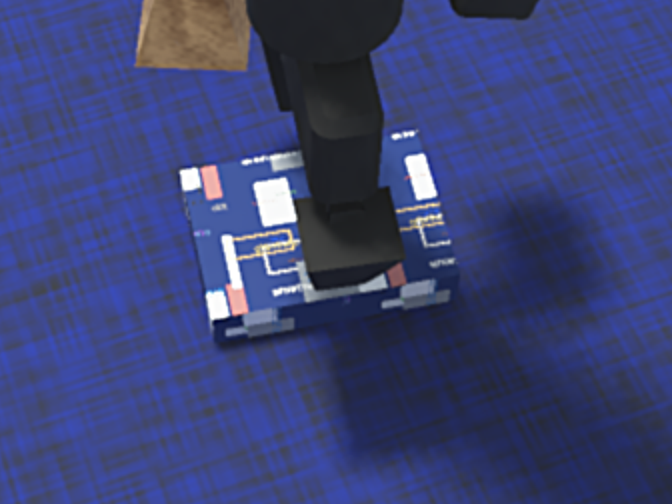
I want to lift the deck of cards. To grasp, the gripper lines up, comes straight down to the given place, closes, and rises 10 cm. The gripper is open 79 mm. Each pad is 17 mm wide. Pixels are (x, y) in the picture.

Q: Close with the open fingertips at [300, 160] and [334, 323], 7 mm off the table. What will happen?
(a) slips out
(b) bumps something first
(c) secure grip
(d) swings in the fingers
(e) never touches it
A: c
